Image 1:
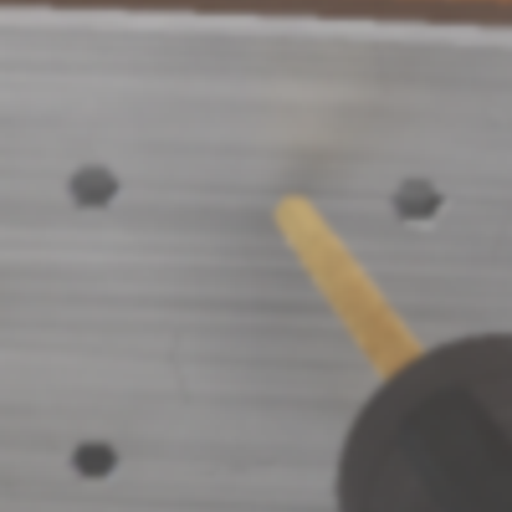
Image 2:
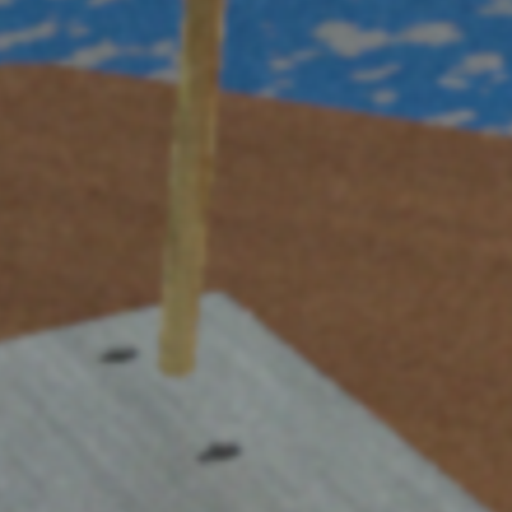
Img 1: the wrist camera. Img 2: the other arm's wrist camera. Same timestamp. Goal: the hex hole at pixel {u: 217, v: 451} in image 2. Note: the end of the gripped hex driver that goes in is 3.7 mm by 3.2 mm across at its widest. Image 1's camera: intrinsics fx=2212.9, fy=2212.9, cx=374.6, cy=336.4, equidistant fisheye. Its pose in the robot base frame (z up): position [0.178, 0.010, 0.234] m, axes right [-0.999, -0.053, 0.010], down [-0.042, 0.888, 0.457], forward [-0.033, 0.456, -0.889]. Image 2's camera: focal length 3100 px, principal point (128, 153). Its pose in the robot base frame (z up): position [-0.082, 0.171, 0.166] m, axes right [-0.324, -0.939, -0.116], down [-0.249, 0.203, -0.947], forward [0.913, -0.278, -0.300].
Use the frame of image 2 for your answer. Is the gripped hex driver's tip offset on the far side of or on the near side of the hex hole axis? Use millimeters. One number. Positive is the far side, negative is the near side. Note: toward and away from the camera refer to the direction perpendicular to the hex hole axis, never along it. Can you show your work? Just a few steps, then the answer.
Image 2: tip at (175, 370), hex hole at (217, 451)
Image 1: tip at (293, 213), hex hole at (418, 203)
Let g be the gap along the axis, d the offset away from image 2's camera, and s the offset to the right in image 2
s ≈ -3.0 mm
In image 2 it looks 8.1 mm out along the axis: 0.92 g + 0.39 d = 8.1
In image 1 it looks -11.0 mm across the axis (right is positive): -0.91 d + 0.42 s = -11.0
Solving: g = 4.3 mm, d = 10.7 mm
Answer: 10.7
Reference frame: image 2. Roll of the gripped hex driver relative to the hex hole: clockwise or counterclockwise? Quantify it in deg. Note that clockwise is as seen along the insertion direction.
Unclear from this view: probably between 16° clockwise and 14° counterclockwise. I'd look again from closer, or from another side.
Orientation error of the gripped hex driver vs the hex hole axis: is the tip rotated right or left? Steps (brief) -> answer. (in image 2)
Tip at (175, 370)
30 mm back along its center line: (197, 91)
If it were straight, that would be at (139, 68)
The difference has a component of 55.0 px right
At about 10.98 px/mm, that's 55.0 / 10.98 = 5.0 mm
Its rear end leans asin(5.0 / 30) = 10° that way, so its tip points left
Answer: left
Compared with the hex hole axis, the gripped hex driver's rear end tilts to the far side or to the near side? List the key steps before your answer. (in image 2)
If it were straight, the gripped hex driver would be seen about 69° from end-on
It's seen about 57° from end-on
Its rear end leans 69 - 57 = 12° to the near side, so its tip points to the far side
Answer: near side
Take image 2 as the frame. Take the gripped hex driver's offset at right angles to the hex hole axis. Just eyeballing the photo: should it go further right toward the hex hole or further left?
It should go further right.
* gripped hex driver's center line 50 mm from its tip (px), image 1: (464, 449)
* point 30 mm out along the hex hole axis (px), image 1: (429, 360)
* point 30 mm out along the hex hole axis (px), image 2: (181, 142)
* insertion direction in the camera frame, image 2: [0.12, 0.95, 0.30]
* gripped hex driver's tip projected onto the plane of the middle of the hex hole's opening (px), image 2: (180, 411)
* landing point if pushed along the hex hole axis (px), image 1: (294, 194)
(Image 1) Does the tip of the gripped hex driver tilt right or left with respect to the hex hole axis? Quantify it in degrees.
left, 15°
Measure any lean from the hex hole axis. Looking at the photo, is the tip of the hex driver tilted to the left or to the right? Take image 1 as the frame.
To the left.
